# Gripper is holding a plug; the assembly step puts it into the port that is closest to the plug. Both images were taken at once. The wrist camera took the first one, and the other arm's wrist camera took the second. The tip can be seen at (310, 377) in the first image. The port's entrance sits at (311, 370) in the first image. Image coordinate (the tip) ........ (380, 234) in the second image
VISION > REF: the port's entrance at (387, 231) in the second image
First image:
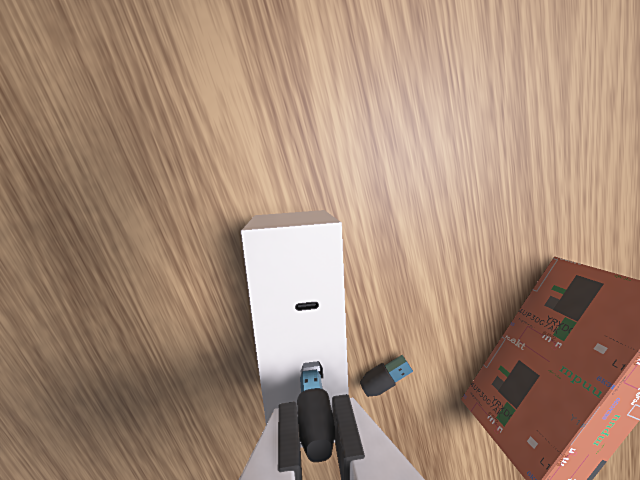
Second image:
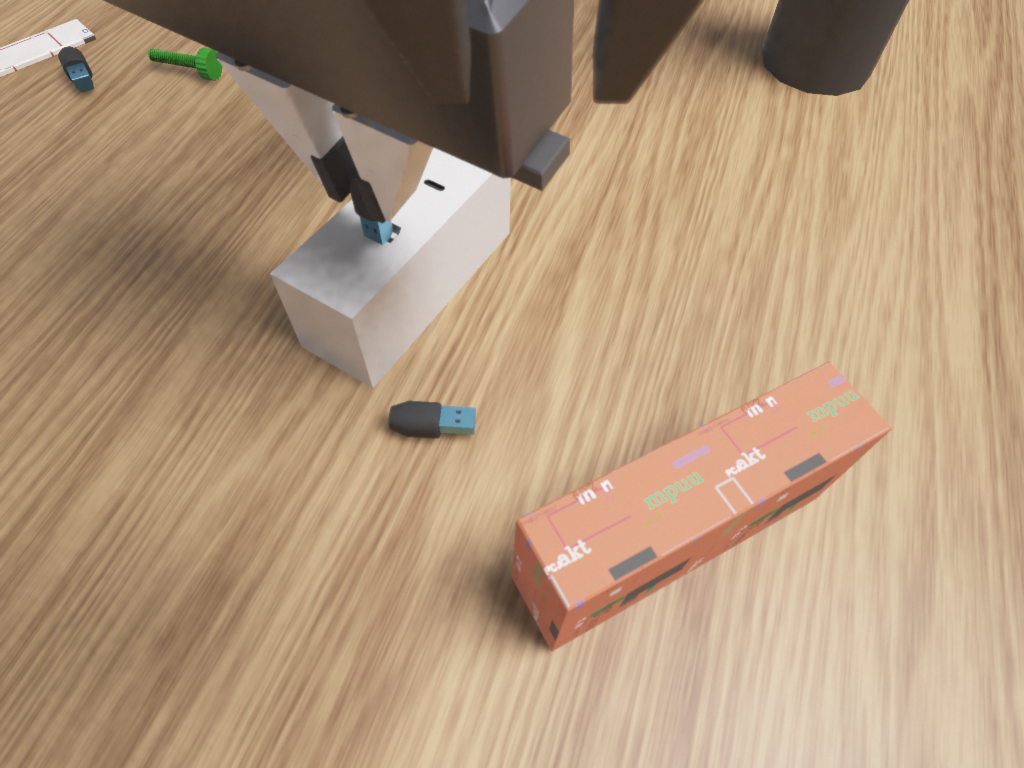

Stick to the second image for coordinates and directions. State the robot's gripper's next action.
Shift the plug 3 mm to the right and 1 mm further from the camera. Then slide it straight in.
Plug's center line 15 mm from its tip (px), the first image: (314, 409)
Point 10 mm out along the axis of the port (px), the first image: (314, 390)
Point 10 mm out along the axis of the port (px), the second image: (383, 208)
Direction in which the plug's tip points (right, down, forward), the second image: [-0.03, 0.53, 0.85]
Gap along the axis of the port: 0 mm
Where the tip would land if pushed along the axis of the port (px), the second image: (380, 235)
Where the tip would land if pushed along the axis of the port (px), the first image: (310, 377)
